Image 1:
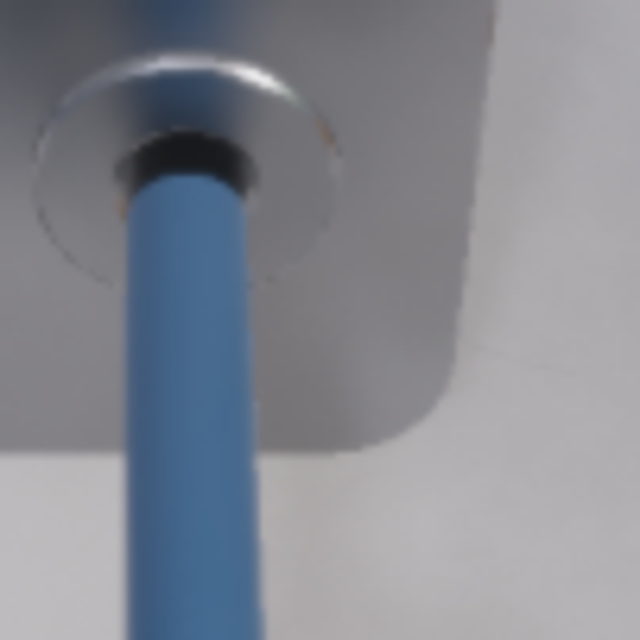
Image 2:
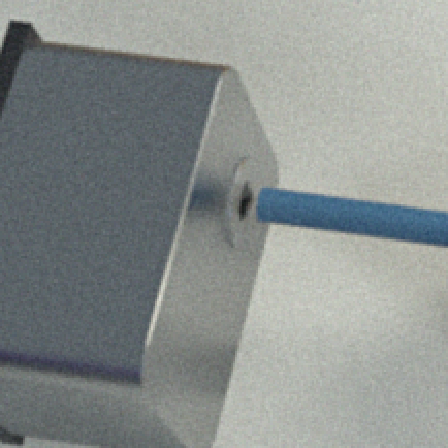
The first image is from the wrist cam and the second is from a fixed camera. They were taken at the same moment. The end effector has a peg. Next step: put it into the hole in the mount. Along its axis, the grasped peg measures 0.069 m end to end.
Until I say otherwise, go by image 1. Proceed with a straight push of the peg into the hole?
Yes. It's lined up and straight, so slide it straight in.

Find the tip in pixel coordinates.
(186, 222)

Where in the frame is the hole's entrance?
(185, 188)

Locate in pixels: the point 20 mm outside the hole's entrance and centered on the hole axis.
(189, 393)

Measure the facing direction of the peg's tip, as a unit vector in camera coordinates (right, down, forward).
[0.00, -0.71, 0.70]

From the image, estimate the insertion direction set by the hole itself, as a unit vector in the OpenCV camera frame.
[0.00, -0.71, 0.70]

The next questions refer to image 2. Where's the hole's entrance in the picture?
(246, 201)

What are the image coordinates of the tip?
(261, 204)

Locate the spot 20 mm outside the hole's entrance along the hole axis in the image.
(335, 214)

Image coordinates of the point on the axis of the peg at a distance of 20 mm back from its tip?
(351, 216)

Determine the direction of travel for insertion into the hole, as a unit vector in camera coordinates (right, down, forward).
[-0.99, -0.13, 0.07]

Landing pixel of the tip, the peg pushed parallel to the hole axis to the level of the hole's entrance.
(246, 202)

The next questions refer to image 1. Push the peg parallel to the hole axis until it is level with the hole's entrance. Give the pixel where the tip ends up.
(185, 188)
